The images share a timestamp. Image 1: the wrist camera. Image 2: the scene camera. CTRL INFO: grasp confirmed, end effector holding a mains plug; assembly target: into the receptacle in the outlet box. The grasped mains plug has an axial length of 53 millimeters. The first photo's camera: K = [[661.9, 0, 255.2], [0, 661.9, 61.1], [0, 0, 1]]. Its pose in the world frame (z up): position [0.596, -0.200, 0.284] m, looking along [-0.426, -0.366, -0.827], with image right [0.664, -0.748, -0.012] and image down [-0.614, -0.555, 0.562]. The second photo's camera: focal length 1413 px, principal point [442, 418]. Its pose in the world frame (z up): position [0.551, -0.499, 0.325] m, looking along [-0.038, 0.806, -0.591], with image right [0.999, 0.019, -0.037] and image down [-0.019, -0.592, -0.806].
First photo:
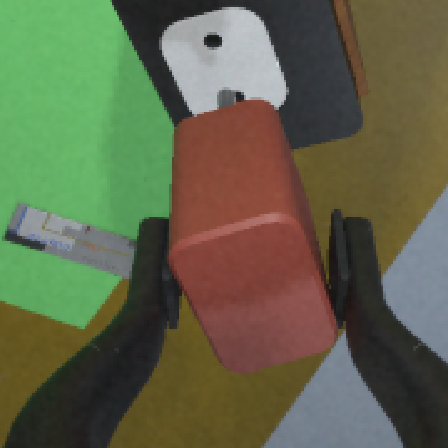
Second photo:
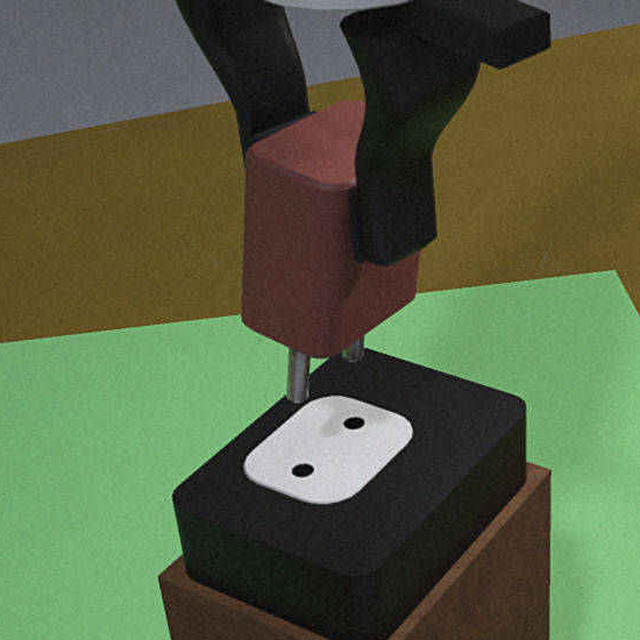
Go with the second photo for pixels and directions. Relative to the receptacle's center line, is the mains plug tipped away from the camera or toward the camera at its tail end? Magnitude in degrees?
toward, 1.2°
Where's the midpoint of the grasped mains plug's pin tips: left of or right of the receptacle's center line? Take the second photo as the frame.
right
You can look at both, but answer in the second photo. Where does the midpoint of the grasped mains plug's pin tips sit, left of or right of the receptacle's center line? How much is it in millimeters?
right, 0.8 mm
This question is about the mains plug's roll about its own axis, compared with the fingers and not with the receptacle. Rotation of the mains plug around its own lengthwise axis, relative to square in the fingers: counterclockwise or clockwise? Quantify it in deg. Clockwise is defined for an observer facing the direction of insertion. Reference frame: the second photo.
counterclockwise, 17.1°
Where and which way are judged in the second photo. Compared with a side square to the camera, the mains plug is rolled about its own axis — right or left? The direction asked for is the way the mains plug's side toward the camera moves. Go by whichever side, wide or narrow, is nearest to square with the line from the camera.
left
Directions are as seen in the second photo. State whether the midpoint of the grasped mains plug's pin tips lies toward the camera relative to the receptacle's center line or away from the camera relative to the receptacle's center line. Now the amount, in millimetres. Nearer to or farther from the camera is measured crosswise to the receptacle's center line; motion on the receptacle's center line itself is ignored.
toward, 4.5 mm
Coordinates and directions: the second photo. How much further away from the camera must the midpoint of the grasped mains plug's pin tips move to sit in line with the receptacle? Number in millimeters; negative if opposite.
4.5
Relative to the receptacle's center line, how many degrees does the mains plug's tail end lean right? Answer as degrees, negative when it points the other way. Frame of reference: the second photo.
8.3
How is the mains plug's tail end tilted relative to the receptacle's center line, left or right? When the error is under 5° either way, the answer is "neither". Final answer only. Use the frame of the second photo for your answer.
right
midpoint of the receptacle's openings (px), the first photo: [225, 70]
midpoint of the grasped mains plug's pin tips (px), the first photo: [238, 127]
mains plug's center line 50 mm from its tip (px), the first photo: [256, 290]
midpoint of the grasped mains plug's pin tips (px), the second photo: [325, 377]
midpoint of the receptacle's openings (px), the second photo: [329, 446]
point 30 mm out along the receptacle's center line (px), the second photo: [316, 328]
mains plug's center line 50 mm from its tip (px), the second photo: [341, 152]
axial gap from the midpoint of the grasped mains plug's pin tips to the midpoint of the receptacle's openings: 21.0 mm
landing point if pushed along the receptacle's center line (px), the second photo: [334, 458]
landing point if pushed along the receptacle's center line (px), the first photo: [241, 76]
